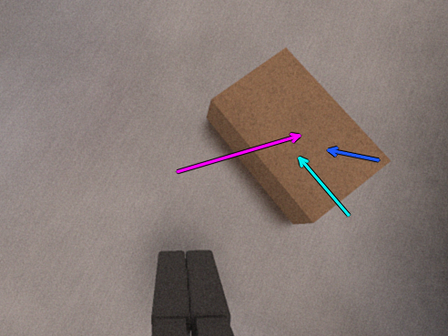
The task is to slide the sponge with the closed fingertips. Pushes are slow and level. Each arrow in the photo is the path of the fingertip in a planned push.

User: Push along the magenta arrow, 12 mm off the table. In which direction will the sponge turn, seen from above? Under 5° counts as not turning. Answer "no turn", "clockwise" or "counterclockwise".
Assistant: no turn

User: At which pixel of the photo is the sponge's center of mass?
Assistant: [289, 137]

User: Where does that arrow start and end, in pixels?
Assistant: From [177, 171] to [299, 135]
